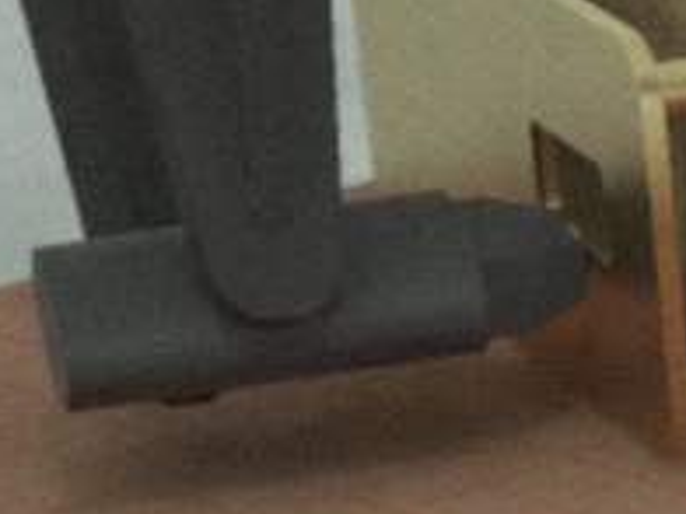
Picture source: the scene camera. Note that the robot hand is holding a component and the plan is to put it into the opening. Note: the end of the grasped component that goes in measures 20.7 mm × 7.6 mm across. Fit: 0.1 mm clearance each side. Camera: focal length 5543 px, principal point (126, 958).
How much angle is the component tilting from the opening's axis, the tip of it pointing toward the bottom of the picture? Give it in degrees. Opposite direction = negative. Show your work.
Tip at (570, 253)
30 mm back along its center line: (232, 303)
If it were straight, that would be at (239, 315)
The difference has a component of 13.5 px toward the top of the picture
At about 11.57 px/mm, that's 13.5 / 11.57 = 1.2 mm
Its tail end leans asin(1.2 / 30) = 2° that way, so its tip points toward the bottom of the picture
=> 2

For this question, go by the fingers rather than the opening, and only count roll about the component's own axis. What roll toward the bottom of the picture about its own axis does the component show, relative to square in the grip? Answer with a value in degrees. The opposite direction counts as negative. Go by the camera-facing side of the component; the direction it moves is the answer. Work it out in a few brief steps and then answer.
Across its tip, its midline runs from (568, 225) to (573, 281)
Square in the fingers, that would run from (566, 225) to (575, 281)
So it's rolled about 25° toward the bottom of the picture
=> 25

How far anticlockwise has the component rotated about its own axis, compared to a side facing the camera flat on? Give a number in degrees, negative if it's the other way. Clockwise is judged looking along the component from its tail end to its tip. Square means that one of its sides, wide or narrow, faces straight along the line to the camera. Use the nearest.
-15

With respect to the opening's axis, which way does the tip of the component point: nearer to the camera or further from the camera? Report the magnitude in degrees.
nearer, 6 deg

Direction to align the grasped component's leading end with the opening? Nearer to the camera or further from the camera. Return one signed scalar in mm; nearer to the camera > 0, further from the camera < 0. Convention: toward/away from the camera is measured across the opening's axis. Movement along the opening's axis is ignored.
-1.3

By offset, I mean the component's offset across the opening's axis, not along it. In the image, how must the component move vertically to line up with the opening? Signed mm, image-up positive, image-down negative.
+5.3 mm
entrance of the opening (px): (569, 191)
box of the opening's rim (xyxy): [531, 124, 608, 260]
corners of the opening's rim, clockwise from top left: (531, 124), (599, 172), (608, 260), (540, 209)
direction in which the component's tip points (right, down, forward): [0.99, -0.15, 0.05]
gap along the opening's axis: 1.1 mm
